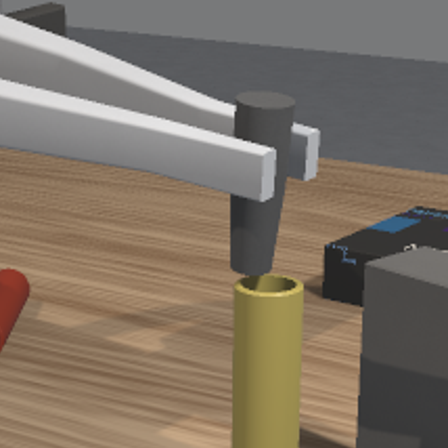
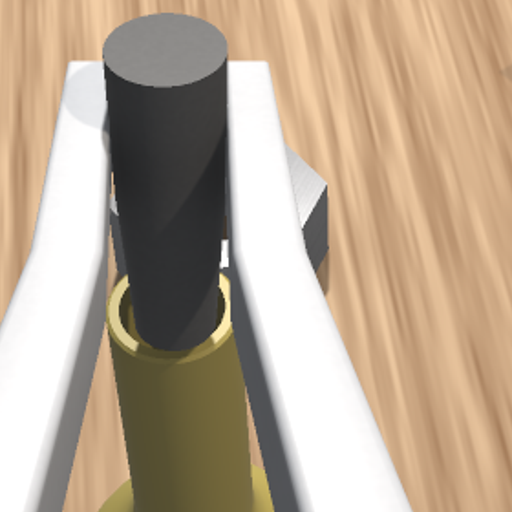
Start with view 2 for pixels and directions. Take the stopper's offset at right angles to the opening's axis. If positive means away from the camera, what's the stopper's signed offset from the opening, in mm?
-4 mm
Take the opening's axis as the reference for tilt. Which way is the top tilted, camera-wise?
Away from the camera.
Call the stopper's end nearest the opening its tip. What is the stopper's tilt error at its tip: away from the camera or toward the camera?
The tip is off by 6° toward the camera.
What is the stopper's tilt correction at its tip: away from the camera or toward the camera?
The tip needs 6° away from the camera.
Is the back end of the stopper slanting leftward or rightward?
It slants rightward.
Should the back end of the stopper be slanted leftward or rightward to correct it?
It should be slanted leftward.
